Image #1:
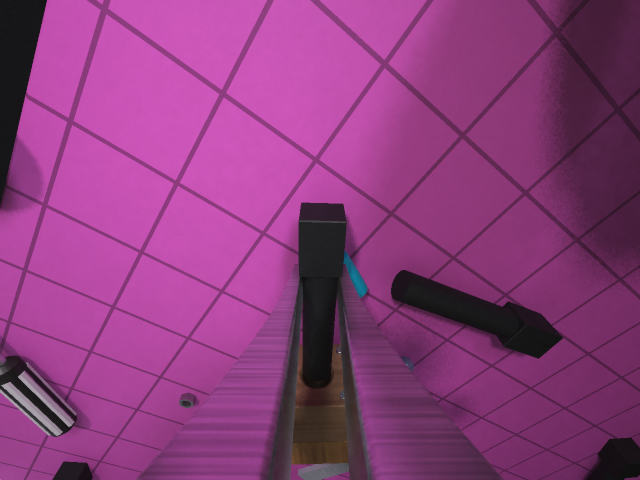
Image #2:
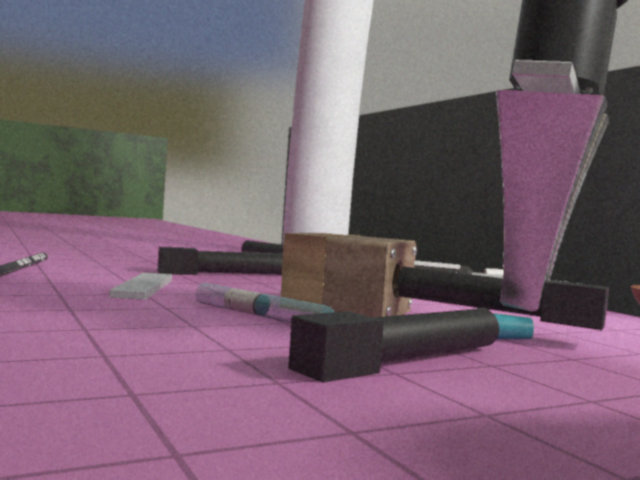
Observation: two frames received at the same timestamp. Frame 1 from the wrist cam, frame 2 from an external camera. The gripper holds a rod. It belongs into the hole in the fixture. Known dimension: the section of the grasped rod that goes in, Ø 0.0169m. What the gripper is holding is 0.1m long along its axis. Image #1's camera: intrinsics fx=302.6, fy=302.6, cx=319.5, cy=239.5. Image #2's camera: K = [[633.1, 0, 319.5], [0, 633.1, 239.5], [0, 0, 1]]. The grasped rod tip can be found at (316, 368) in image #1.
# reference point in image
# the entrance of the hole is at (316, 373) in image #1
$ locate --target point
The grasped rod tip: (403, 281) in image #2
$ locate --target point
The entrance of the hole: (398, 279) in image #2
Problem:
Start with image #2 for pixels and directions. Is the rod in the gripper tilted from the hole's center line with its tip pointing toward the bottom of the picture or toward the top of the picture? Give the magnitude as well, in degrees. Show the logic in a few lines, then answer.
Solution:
Tip at (403, 281)
50 mm back along its center line: (497, 294)
If it were straight, that would be at (498, 293)
The difference has a component of 1.2 px toward the bottom of the picture
At about 2.0 px/mm, that's 1.2 / 2.0 = 0.6 mm
Its tail end leans asin(0.6 / 50) = 1° that way, so its tip points toward the top of the picture
So: Up, 1 deg

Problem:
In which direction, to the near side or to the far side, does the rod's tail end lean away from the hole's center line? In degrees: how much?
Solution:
Near side, 2 deg
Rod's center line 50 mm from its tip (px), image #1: (319, 302)
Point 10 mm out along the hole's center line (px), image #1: (316, 361)
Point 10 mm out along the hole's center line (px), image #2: (416, 281)
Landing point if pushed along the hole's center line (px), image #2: (398, 281)
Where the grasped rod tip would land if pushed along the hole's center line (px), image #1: (316, 371)

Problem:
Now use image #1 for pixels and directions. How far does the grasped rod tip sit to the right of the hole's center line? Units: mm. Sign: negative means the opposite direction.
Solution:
0.0

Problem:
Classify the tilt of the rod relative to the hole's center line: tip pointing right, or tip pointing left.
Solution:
Left

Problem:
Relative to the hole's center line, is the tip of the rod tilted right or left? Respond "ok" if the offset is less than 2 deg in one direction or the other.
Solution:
ok
